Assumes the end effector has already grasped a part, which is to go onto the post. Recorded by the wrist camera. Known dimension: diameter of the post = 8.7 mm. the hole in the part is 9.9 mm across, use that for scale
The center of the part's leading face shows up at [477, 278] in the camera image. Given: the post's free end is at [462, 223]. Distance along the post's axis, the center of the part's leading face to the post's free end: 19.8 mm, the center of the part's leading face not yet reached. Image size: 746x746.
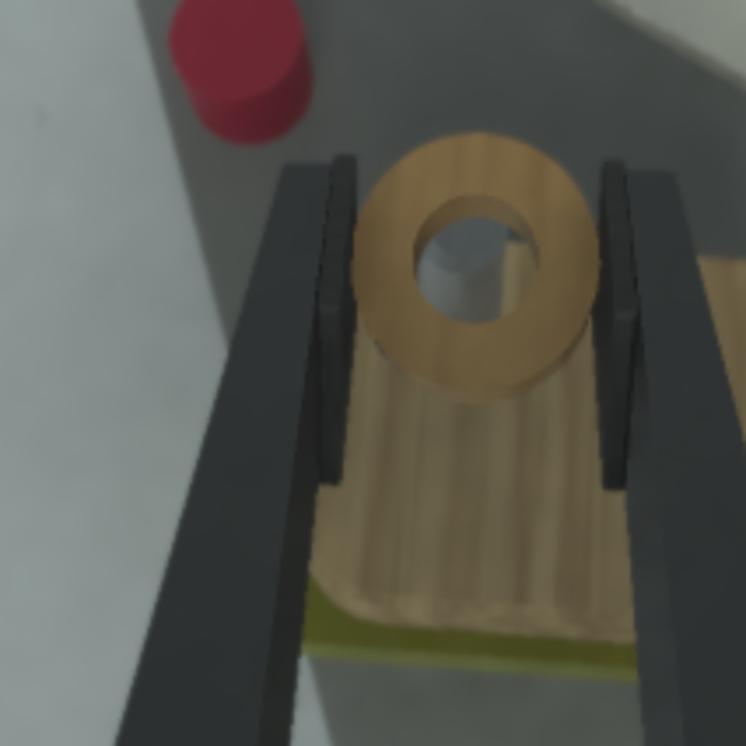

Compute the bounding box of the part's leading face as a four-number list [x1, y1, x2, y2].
[359, 159, 595, 404]

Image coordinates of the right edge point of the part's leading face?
[595, 281]

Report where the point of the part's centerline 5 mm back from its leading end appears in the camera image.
[476, 266]

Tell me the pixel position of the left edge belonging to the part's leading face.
[359, 275]

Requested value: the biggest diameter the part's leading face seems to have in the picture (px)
245 px

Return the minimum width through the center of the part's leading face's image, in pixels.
235 px

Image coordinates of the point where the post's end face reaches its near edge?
[460, 256]

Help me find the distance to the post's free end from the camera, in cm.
18.3 cm

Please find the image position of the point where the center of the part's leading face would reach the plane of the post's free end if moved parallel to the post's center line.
[474, 342]

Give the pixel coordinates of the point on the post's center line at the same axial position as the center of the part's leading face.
[463, 149]

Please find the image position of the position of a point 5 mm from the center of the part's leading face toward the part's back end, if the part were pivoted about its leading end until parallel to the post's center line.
[478, 259]

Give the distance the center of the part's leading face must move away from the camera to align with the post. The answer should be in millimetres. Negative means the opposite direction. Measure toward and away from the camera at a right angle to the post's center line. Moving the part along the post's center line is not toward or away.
11

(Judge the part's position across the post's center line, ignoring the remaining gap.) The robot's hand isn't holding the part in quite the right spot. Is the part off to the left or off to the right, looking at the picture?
It's off to the right.

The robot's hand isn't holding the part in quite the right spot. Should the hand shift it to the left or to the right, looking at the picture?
It should shift it to the left.
